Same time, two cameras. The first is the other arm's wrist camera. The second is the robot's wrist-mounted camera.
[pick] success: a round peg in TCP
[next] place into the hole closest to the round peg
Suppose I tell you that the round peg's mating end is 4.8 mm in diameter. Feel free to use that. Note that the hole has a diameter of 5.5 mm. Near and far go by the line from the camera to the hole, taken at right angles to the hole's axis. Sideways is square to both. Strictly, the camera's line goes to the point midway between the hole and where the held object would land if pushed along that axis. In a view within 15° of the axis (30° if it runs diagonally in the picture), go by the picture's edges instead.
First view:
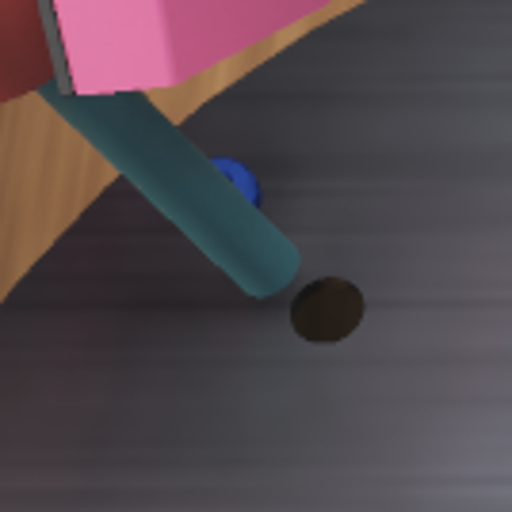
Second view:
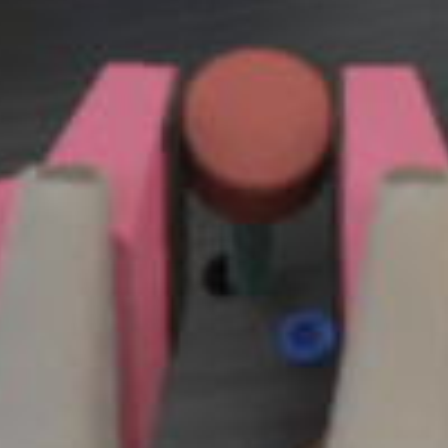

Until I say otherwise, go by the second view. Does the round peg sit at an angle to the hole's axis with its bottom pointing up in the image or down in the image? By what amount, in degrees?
up, 3 degrees
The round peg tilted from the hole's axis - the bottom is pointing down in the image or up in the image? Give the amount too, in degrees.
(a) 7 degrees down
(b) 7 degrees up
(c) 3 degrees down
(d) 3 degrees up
d
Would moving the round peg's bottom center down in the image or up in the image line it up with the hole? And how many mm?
up, 1.8 mm
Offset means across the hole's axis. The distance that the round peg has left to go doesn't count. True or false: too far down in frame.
True
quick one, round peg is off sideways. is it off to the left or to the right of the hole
to the right
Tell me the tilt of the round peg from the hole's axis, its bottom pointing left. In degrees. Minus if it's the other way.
16
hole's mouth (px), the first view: (327, 310)
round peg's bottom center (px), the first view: (271, 269)
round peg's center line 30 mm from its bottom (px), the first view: (37, 40)
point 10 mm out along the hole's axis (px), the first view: (296, 249)
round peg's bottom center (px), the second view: (251, 277)
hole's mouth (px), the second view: (225, 275)
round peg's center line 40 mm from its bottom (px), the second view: (257, 123)
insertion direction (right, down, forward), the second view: [0.24, 0.57, 0.78]
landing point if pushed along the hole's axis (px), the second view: (258, 287)
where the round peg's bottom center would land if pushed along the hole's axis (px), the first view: (280, 286)
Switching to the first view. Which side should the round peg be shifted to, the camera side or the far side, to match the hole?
The camera side, 3.5 mm.
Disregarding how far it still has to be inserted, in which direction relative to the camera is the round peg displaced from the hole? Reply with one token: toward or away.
away
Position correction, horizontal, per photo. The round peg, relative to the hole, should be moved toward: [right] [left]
Right
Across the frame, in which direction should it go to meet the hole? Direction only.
right
